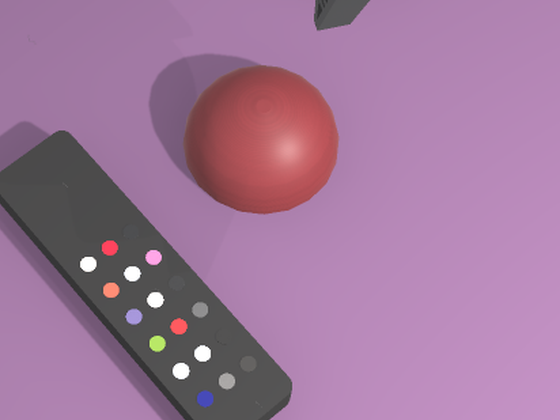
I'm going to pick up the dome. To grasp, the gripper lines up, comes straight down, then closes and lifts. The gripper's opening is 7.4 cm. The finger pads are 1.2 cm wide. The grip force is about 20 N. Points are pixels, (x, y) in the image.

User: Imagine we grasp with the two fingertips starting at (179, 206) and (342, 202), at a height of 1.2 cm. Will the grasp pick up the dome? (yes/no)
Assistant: no
